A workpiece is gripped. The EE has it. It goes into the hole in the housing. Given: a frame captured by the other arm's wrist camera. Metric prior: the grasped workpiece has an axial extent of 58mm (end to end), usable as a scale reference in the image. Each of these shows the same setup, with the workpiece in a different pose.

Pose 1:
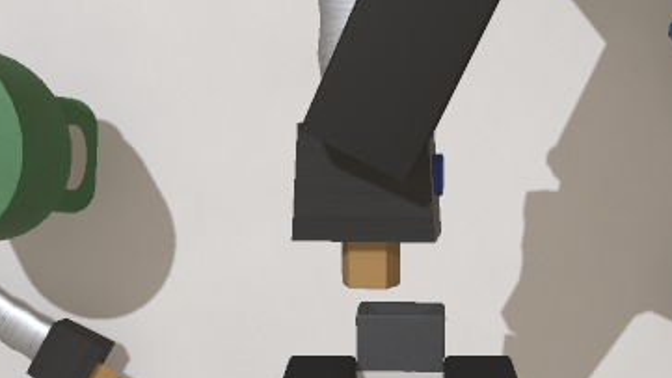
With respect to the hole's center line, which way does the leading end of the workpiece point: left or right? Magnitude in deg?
0°

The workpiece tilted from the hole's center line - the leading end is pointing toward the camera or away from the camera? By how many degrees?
6° toward

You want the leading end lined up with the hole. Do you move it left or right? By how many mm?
4.2 mm right

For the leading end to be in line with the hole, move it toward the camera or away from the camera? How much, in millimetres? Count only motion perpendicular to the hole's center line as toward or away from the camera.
2.9 mm toward

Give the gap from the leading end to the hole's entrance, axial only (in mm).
2.0

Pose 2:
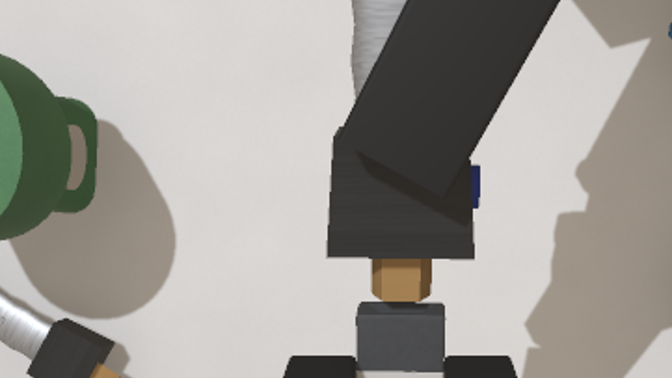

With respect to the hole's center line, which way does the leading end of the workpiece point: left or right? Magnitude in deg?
0°

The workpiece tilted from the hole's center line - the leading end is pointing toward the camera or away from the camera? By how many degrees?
0°

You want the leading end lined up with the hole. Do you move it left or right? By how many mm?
0.0 mm

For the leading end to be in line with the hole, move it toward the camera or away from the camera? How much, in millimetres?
0.0 mm

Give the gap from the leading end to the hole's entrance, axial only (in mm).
1.3

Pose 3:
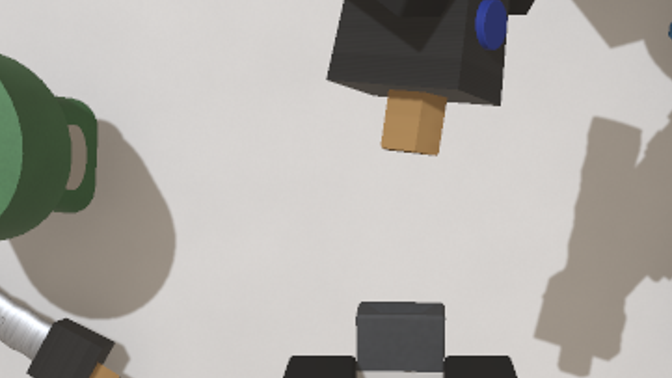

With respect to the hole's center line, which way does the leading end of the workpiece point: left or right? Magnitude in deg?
9° left

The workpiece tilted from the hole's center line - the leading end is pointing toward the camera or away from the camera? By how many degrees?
13° toward

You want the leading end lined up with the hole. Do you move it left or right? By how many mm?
0.3 mm left

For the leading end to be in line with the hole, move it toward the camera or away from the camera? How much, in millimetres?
4.1 mm away

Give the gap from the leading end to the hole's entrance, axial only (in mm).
20.7

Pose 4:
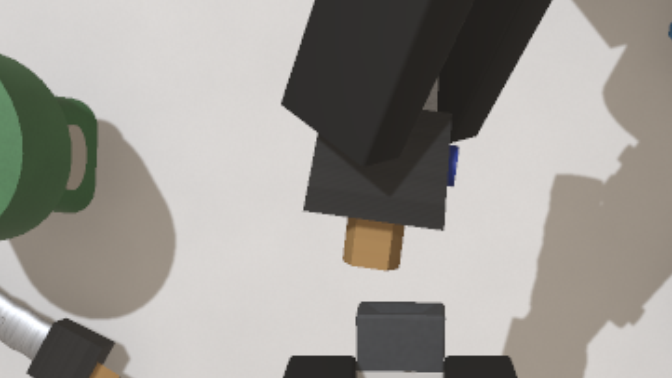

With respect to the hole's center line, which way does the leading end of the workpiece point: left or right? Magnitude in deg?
8° left

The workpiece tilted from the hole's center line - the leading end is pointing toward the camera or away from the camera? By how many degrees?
7° toward

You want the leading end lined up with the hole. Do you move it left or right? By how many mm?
4.1 mm right

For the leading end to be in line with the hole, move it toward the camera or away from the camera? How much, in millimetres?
6.1 mm toward

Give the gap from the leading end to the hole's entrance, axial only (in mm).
3.8

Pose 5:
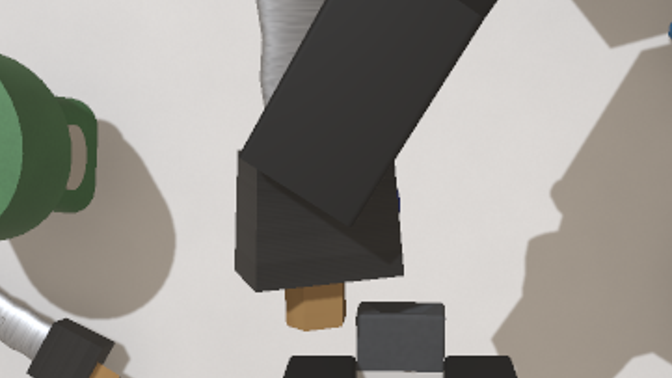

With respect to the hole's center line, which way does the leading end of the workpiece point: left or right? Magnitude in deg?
0°

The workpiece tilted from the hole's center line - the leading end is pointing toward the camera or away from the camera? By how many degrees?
0°

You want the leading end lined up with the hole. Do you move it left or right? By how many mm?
10.2 mm right

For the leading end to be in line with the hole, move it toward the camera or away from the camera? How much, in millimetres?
7.1 mm away

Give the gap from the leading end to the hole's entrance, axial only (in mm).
0.2

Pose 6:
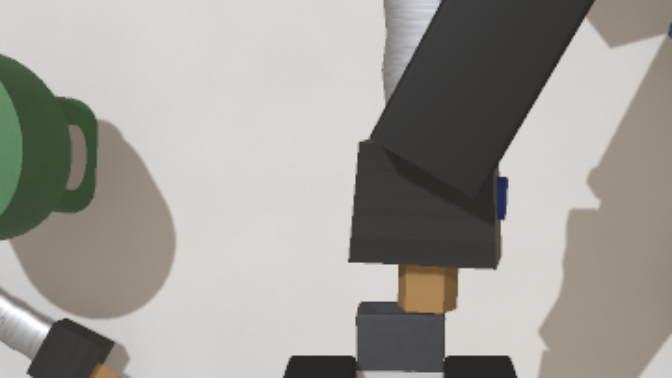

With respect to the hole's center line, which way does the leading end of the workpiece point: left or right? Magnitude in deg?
1° left

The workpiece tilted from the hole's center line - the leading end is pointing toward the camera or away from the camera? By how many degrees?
5° toward

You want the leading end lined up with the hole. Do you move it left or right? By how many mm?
3.2 mm left

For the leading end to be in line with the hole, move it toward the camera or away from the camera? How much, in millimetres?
1.5 mm away

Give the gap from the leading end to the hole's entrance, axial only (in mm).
0.3

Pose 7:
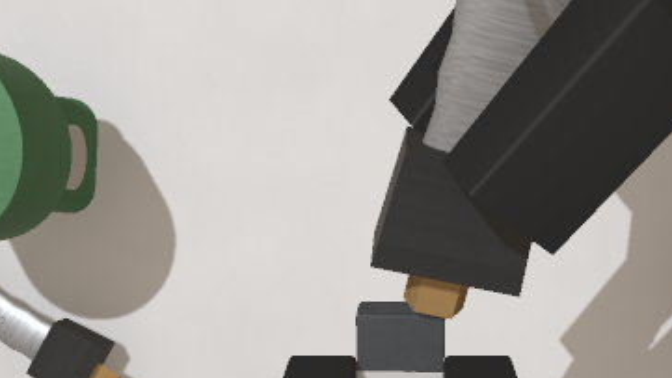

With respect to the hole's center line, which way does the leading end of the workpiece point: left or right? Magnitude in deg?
12° left

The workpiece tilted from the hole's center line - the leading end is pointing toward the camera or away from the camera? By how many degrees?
10° away

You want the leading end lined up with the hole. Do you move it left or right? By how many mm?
4.1 mm left

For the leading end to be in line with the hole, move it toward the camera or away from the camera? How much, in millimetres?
3.3 mm away

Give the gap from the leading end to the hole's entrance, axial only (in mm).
0.9

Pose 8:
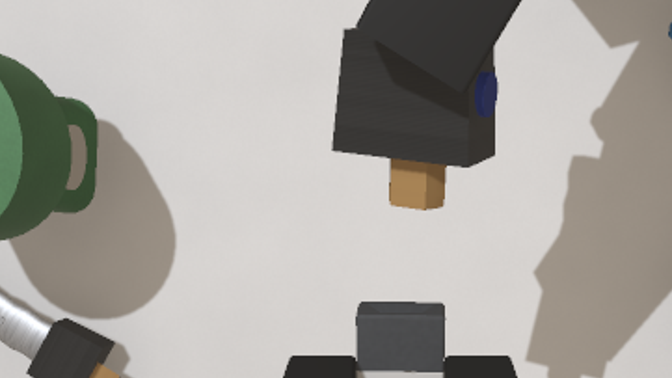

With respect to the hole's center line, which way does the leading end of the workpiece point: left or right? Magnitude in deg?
2° left

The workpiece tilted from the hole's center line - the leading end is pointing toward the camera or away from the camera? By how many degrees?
1° away

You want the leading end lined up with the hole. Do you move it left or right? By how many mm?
1.3 mm left

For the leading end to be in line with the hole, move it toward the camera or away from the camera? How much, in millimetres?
3.9 mm toward

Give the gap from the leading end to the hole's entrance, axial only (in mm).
12.6
